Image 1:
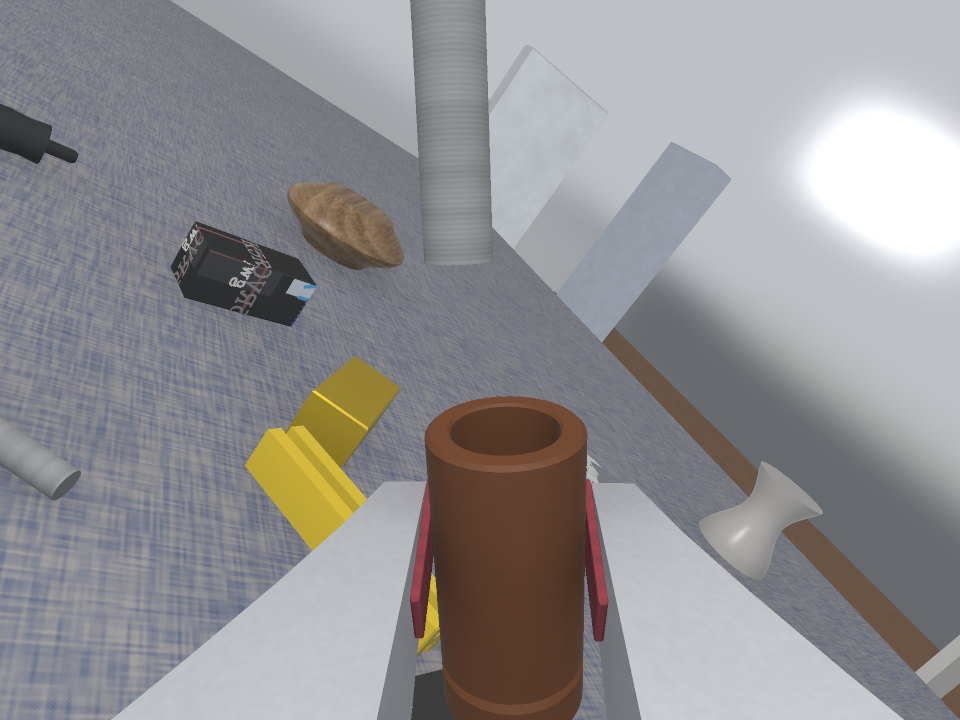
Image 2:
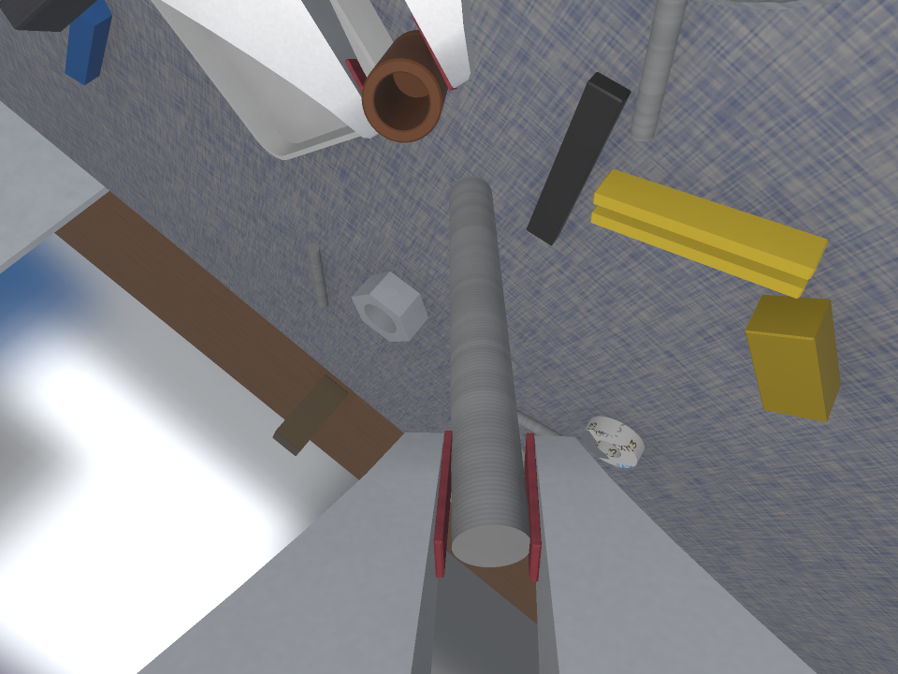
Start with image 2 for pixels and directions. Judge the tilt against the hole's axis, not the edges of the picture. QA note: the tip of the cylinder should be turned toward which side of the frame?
Right
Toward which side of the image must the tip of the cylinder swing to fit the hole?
Right
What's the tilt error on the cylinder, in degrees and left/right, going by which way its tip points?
5° left
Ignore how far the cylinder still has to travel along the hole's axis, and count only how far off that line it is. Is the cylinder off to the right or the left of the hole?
It's off to the right.
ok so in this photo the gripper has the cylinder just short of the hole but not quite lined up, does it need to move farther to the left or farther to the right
farther to the left
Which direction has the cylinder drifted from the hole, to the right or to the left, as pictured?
It has drifted to the right.
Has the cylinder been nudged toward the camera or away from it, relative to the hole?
Away from it
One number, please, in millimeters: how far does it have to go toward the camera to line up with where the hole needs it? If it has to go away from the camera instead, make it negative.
+8.9 mm
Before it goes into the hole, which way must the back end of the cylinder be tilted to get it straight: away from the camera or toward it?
The back end must be tilted 5° toward the camera.
